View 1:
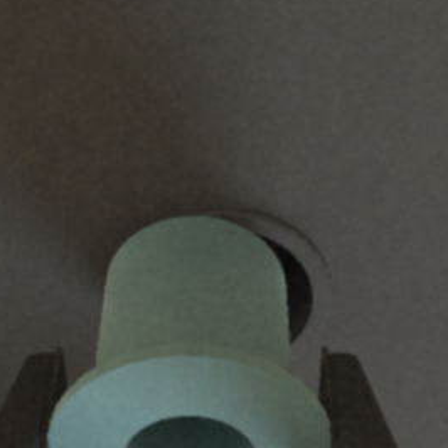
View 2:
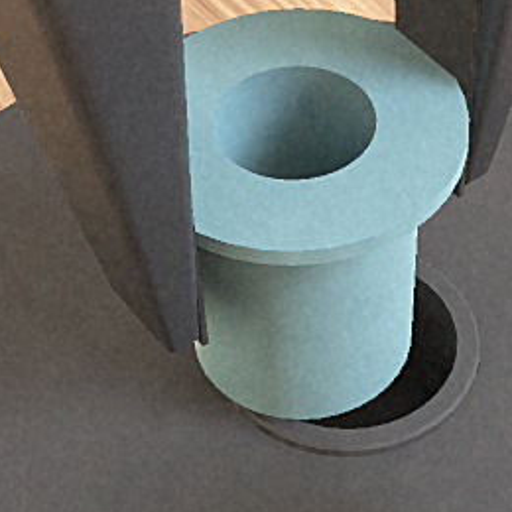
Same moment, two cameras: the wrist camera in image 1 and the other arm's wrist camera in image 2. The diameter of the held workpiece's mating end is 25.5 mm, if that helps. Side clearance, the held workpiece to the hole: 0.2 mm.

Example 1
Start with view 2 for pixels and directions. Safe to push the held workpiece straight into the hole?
No. Move the held workpiece 5 mm right. Then slide it straight in.
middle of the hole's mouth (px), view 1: (224, 302)
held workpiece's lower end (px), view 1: (195, 290)
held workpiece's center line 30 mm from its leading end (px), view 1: (191, 444)
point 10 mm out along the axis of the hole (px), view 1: (225, 348)
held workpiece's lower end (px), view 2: (302, 330)
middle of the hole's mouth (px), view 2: (347, 339)
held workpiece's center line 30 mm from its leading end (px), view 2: (295, 144)
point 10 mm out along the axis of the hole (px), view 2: (348, 284)
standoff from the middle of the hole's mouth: 1 mm
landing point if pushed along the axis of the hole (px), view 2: (302, 338)
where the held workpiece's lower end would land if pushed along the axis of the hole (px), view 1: (196, 284)
